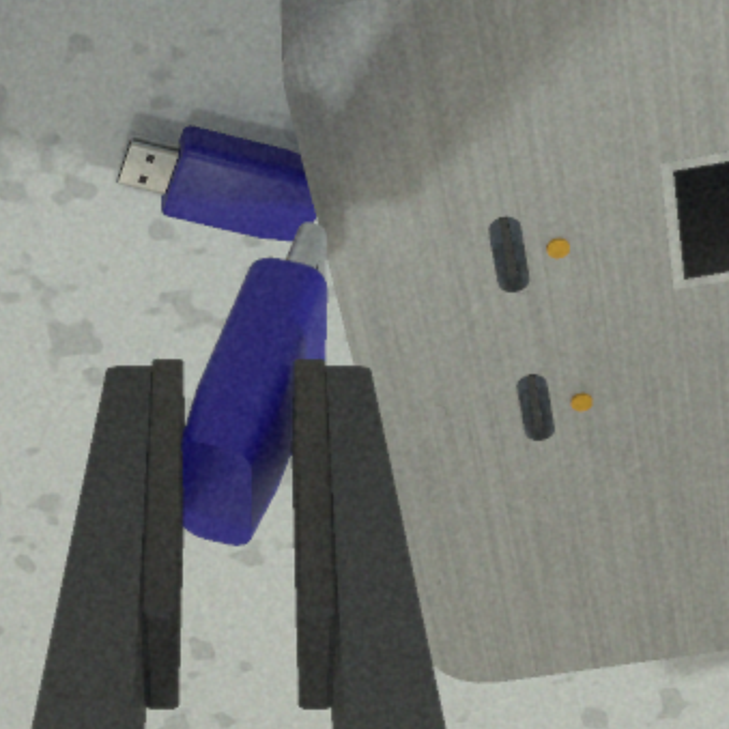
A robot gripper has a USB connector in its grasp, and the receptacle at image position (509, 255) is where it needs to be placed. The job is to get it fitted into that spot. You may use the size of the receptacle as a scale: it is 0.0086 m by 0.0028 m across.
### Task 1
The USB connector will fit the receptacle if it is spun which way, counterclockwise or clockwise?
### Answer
counterclockwise
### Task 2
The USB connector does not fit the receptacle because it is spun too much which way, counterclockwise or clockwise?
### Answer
clockwise
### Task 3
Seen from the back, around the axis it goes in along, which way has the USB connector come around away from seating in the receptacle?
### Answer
Clockwise
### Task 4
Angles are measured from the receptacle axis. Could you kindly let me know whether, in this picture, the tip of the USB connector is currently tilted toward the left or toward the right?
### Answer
The tip is tilted toward the right.
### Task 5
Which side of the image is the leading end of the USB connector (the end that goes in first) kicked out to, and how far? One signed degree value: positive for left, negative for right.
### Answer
-18°
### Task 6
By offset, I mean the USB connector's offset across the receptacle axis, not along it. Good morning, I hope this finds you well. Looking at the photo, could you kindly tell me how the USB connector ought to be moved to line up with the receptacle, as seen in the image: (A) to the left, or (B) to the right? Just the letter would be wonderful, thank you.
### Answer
B
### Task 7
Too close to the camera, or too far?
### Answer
Too close.
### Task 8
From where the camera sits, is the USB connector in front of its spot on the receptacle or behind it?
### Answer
in front
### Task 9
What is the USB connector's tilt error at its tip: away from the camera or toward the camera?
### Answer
The tip is off by 2° toward the camera.
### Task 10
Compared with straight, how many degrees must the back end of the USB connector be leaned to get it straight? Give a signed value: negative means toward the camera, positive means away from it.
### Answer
-2°
